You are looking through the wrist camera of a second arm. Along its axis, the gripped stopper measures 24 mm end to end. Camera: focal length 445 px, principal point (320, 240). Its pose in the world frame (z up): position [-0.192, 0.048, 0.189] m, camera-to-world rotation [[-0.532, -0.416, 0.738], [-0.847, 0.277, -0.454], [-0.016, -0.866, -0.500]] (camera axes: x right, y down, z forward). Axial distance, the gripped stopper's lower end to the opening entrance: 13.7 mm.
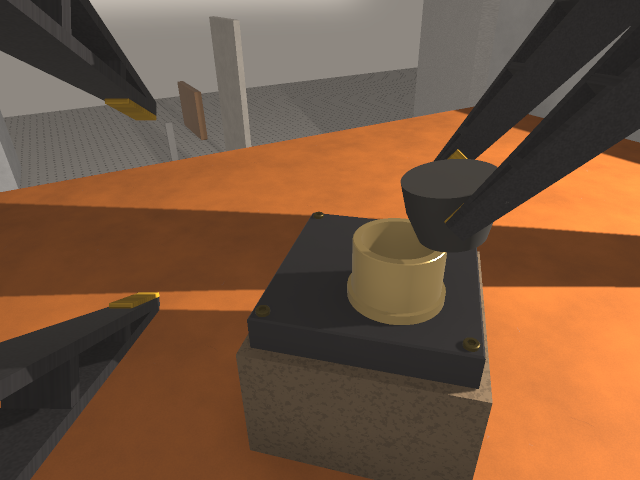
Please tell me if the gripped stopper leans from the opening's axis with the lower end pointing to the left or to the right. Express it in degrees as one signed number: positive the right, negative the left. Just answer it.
8.9
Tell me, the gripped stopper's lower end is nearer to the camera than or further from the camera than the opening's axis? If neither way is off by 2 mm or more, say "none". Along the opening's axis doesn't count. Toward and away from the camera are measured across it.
nearer
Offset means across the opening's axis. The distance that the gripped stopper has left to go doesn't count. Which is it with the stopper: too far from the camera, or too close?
Too close to the camera, 16 mm.
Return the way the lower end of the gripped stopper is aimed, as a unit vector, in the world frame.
[-0.09, -0.13, -0.99]
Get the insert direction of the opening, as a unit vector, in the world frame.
[0.00, 0.00, -1.00]
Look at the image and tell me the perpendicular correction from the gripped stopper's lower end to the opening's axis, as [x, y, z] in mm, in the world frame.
[26.1, 2.1, 0.0]
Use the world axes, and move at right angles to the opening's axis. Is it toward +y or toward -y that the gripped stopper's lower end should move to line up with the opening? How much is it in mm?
+y, 2 mm
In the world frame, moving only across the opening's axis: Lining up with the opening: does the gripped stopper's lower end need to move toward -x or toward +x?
+x
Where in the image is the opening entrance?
(399, 239)
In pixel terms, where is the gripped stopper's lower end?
(451, 234)
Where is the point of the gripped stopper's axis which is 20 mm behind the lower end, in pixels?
(450, 186)
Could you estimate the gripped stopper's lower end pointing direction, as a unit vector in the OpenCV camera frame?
[0.17, 0.86, 0.48]
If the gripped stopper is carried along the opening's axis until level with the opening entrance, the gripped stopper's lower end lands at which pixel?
(447, 264)
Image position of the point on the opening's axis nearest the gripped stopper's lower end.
(402, 210)
